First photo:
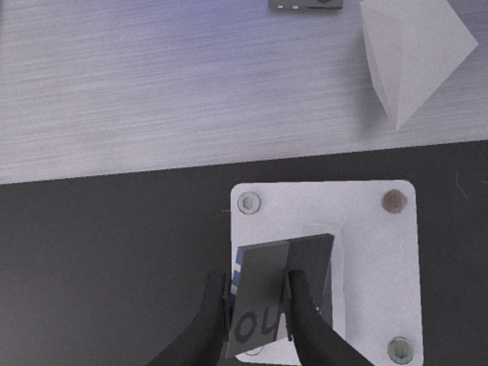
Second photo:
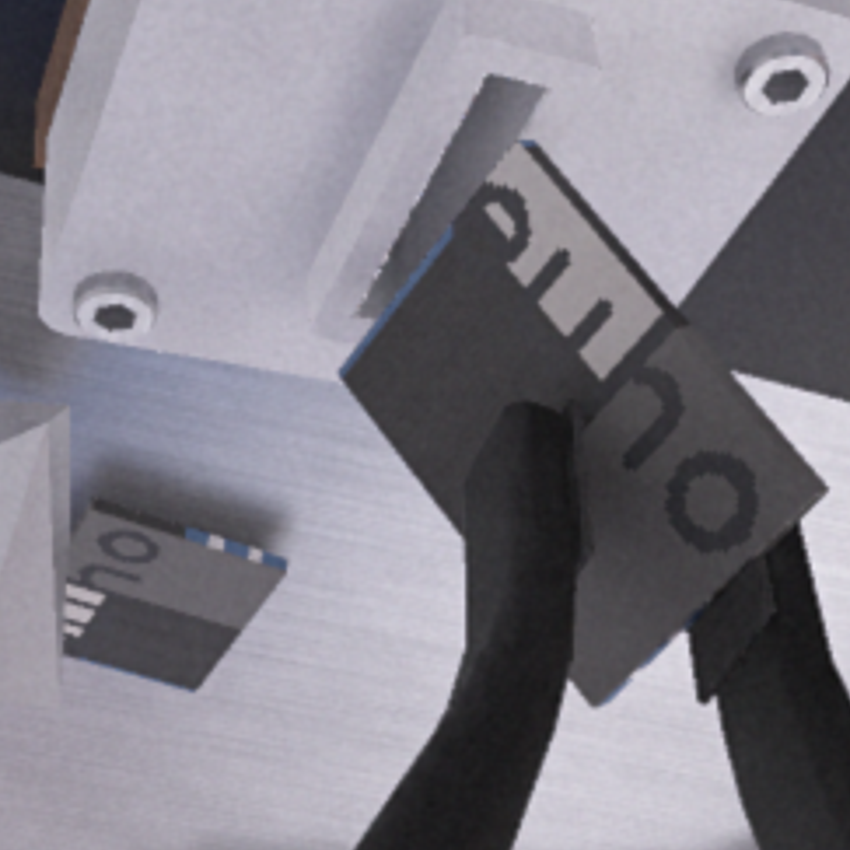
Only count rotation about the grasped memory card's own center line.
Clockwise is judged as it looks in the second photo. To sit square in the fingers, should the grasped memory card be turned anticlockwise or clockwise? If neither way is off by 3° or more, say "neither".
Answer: anticlockwise
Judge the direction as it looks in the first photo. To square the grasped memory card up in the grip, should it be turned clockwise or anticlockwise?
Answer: anticlockwise
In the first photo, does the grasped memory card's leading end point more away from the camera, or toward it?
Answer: away
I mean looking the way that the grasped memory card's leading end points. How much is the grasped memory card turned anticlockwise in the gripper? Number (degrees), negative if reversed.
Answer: -15
